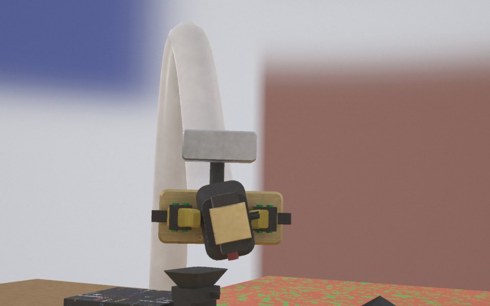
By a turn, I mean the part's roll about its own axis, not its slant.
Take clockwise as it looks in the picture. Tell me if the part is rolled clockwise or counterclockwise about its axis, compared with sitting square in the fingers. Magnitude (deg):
Counterclockwise, 12°

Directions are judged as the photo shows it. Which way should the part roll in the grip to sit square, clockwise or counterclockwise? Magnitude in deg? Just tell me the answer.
Clockwise, 12°

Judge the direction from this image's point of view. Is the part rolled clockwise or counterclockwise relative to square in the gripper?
Counterclockwise

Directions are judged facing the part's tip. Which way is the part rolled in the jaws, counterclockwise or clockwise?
Counterclockwise
